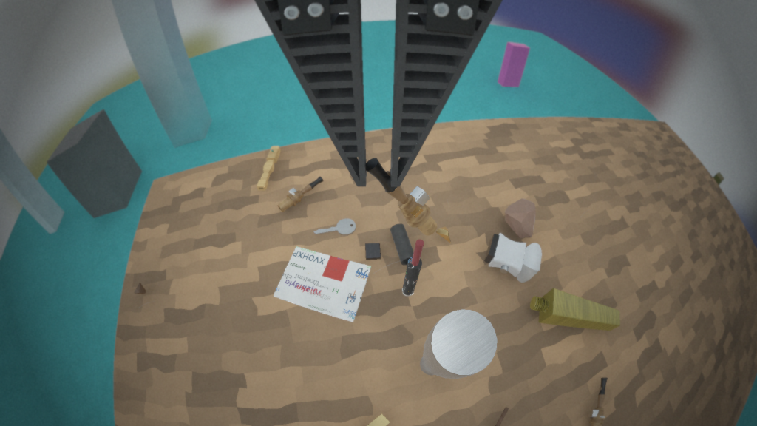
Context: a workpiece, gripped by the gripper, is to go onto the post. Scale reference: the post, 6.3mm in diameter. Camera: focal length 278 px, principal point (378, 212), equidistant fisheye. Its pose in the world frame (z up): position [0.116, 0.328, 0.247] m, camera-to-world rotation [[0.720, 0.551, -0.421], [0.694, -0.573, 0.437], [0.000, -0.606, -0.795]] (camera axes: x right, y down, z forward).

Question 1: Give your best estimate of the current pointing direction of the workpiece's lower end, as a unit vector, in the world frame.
[0.40, 0.38, -0.83]

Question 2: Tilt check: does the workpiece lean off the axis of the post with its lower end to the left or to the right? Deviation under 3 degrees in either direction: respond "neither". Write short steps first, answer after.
Lower end at (429, 228)
50 mm back along its center line: (392, 187)
If it were straight, that would be at (442, 178)
The difference has a component of 46.2 px to the left
At about 1.74 px/mm, that's 46.2 / 1.74 = 26.6 mm
Its upper end leans asin(26.6 / 50) = 32° that way, so its lower end points to the right
Answer: right

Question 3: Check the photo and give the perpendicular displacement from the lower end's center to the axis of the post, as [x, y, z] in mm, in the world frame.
[-3.8, -1.9, 0.0]

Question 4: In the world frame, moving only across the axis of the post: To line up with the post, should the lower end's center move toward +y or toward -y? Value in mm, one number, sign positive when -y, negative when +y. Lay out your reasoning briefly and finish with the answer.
Move to the right ≈ -4.3 mm, along [0.89, 0.45, 0.00]
Move away from the viewer ≈ 0.0 mm, along [-0.45, 0.89, 0.00]
y: -4.3 × 0.45 + 0.0 × 0.89 = -1.9 mm
Answer: 1.9

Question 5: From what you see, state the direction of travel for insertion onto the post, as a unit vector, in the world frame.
[0.00, 0.00, -1.00]

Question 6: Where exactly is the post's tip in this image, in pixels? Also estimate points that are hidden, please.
(419, 242)

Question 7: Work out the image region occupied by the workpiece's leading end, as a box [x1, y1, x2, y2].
[422, 220, 437, 235]

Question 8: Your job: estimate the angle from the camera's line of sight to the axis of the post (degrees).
32 degrees

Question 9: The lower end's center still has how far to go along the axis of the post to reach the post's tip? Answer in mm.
21.8 mm

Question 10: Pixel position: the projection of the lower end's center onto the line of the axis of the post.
(423, 226)

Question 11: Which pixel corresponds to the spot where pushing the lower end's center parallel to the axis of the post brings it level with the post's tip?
(425, 244)
